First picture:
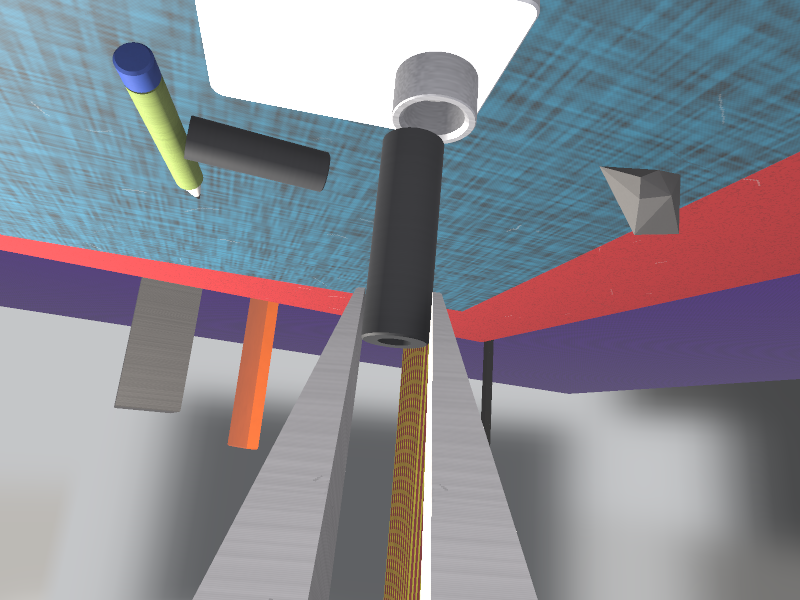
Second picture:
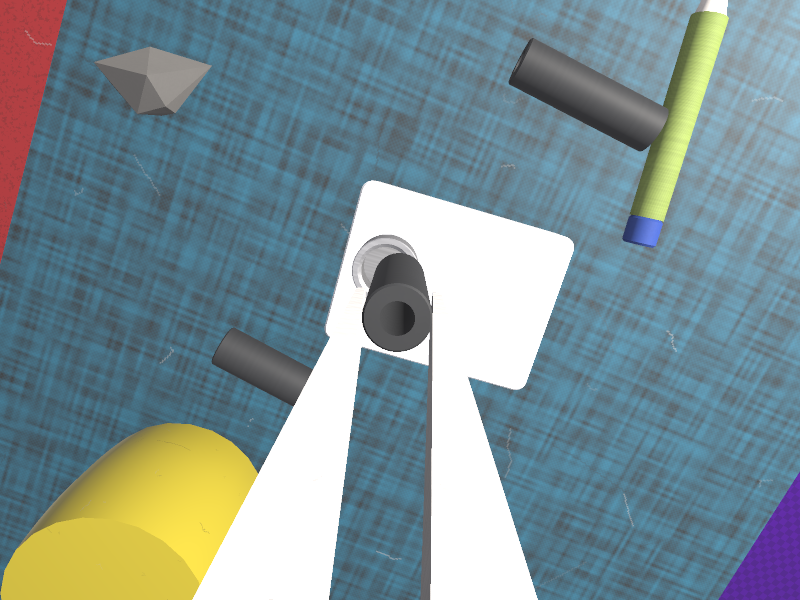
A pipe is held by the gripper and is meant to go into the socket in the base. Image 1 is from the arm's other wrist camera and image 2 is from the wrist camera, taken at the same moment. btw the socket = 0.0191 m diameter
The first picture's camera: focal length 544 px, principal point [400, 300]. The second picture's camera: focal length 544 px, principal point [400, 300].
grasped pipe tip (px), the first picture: [413, 144]
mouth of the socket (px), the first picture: [433, 121]
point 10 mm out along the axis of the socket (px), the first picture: [431, 150]
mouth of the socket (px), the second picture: [385, 271]
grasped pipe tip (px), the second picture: [399, 278]
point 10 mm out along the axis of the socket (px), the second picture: [384, 276]
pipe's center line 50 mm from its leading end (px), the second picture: [397, 308]
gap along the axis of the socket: 9 mm
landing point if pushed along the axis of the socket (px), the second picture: [399, 274]
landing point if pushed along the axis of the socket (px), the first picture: [415, 119]
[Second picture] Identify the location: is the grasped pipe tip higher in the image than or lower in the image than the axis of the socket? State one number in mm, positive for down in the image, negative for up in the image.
1
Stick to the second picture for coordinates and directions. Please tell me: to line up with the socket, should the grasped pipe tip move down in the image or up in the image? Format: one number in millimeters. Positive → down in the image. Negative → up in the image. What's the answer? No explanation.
-1
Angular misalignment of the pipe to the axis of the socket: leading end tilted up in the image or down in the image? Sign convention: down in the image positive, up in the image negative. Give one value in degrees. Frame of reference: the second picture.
0
